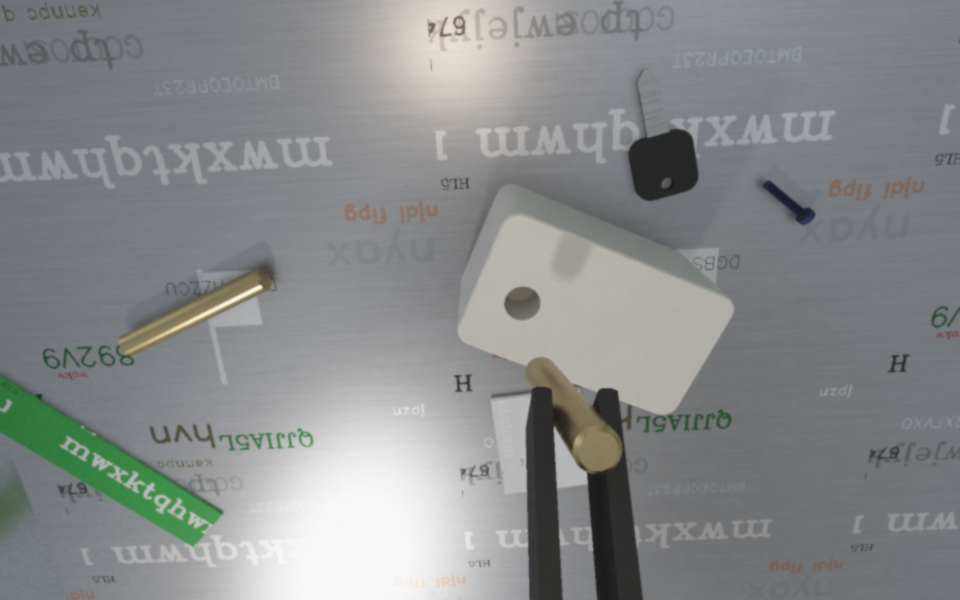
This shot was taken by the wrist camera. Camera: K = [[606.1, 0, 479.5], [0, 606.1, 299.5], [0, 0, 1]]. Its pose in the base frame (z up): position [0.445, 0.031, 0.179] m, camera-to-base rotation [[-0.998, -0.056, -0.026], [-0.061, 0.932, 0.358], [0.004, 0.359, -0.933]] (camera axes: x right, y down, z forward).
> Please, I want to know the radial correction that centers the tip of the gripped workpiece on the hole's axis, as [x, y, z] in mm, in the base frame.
[4.7, -12.8, 0.0]
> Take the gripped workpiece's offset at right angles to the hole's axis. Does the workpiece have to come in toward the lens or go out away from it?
in
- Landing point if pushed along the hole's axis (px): (535,346)
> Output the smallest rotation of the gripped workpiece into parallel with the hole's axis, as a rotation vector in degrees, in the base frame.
[-15, 3, 0]
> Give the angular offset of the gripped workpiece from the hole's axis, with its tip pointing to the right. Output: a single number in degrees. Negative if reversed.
-7
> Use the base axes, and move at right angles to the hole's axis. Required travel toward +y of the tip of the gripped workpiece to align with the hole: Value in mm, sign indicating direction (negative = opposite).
-13
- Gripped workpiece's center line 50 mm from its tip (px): (587,436)
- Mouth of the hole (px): (522,303)
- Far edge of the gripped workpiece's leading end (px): (543,384)
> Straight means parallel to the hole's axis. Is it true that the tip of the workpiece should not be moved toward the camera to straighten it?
No
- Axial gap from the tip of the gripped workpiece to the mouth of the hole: 15 mm
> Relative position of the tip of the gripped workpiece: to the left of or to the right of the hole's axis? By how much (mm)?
Right, 1 mm
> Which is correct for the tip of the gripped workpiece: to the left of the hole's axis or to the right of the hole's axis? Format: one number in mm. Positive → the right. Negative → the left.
+1
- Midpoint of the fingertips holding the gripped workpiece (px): (568,406)
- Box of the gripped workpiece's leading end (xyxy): [527, 359, 553, 384]
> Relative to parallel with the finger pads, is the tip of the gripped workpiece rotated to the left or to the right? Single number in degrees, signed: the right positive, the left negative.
-5
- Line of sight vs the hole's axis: 22°
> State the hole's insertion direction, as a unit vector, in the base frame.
[0.00, 0.00, -1.00]
